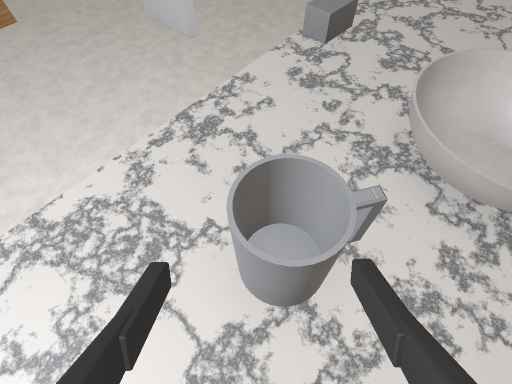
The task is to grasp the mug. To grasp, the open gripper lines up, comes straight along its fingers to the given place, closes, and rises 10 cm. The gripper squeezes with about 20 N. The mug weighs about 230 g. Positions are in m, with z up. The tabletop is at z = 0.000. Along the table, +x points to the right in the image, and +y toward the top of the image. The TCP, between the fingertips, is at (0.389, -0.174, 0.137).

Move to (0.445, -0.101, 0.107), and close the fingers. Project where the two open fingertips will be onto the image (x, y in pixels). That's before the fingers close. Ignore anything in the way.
(293, 170) and (409, 168)

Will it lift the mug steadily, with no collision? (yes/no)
no

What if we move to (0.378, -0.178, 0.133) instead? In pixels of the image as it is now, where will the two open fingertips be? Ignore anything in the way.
(145, 286) and (323, 283)

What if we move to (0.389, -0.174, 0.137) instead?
(170, 274) and (350, 271)

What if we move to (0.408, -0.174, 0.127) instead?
(221, 281) and (389, 278)

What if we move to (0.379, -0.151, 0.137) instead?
(156, 222) and (318, 219)

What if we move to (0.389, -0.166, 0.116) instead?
(185, 269) and (336, 267)
